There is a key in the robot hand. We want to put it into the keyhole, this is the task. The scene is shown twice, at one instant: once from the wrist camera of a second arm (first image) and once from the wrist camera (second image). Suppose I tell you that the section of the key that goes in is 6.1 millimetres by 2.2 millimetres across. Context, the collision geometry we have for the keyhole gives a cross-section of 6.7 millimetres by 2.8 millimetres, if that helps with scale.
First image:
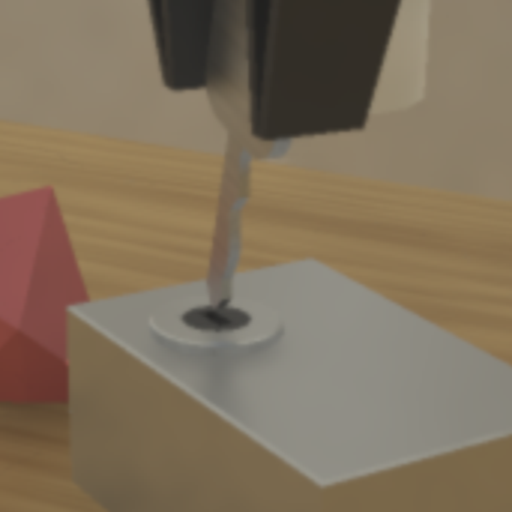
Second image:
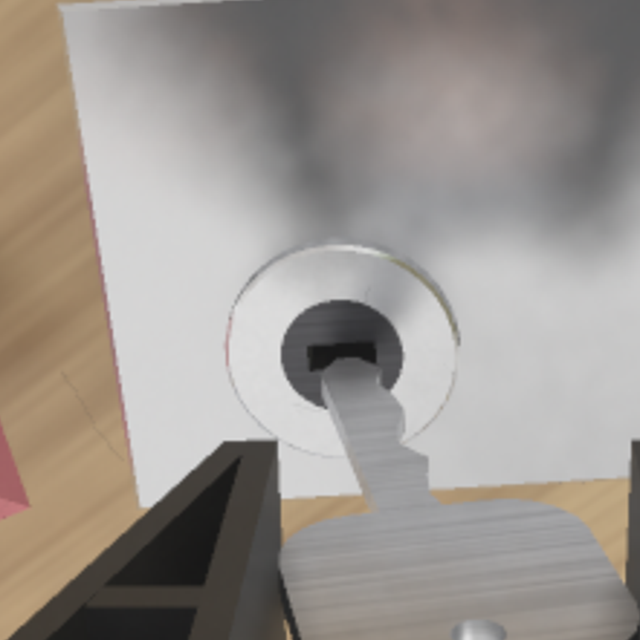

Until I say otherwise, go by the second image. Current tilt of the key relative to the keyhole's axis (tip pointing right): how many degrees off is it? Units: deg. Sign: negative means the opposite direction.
-13
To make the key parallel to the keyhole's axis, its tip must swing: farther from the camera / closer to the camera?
Closer
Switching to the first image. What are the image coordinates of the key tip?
x=217, y=304
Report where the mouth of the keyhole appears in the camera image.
x=216, y=318
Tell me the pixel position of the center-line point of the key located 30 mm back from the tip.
x=240, y=151
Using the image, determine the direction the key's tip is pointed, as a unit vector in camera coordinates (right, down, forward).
[-0.17, 0.78, 0.61]
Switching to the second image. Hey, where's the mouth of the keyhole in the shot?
x=342, y=356
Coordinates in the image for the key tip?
x=346, y=368
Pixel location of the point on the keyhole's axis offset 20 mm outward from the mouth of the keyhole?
x=329, y=447
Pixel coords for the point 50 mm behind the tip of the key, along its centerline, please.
x=470, y=636
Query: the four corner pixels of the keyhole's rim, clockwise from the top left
x=306, y=345, x=374, y=340, x=377, y=366, x=309, y=371
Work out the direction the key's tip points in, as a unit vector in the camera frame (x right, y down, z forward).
[-0.23, -0.38, 0.90]
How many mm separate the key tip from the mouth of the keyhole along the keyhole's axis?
2.8 mm
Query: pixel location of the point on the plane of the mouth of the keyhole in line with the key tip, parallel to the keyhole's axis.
x=348, y=356
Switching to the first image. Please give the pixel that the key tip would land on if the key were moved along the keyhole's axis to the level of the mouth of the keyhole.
x=217, y=319
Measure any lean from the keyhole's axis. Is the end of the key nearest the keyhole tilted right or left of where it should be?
left
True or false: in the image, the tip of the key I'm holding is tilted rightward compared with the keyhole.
False
